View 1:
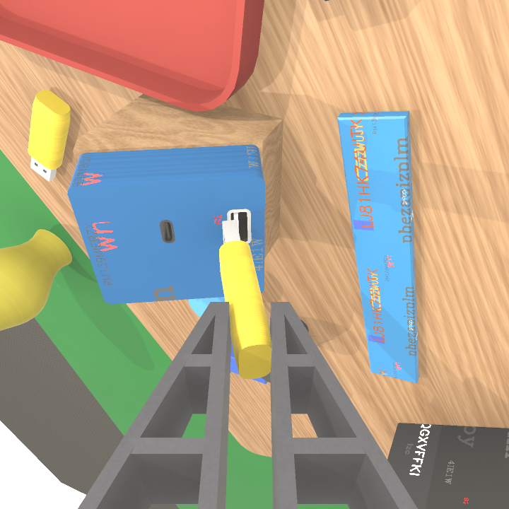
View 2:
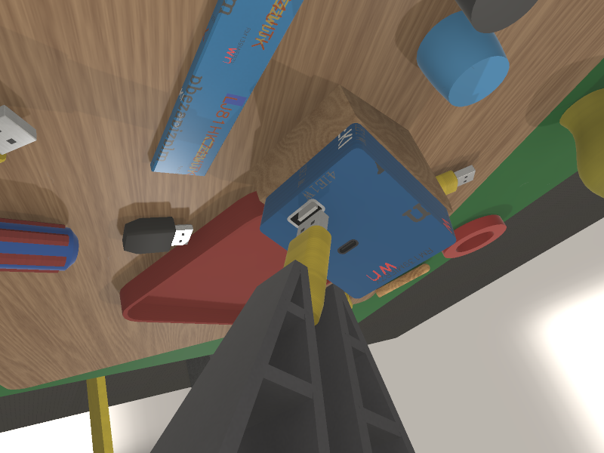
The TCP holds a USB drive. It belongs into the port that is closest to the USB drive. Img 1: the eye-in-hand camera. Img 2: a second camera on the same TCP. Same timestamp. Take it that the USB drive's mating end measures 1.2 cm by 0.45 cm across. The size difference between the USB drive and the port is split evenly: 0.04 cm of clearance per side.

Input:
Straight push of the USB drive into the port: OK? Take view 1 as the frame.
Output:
No. Swing the USB drive's rear end 5° left, pivoting on its tip. Shift the USB drive 3.3 mm right and 0.8 mm to the near side. Then push it straight in.
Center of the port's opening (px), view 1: (239, 227)
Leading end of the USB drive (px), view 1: (229, 234)
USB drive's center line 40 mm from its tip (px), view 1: (249, 332)
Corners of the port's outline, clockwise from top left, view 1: (230, 212), (247, 211), (247, 241), (232, 242)
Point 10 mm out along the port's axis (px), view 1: (241, 248)
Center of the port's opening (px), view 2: (305, 214)
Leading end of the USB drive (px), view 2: (313, 221)
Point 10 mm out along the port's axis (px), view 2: (304, 231)
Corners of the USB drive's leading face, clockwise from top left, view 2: (298, 225), (320, 208), (329, 216), (306, 232)
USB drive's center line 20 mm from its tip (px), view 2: (307, 255)
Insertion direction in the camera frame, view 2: [0.06, -0.65, 0.76]
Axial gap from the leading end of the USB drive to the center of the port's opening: 2.0 mm
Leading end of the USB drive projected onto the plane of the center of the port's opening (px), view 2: (313, 217)
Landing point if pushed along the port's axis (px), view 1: (229, 230)
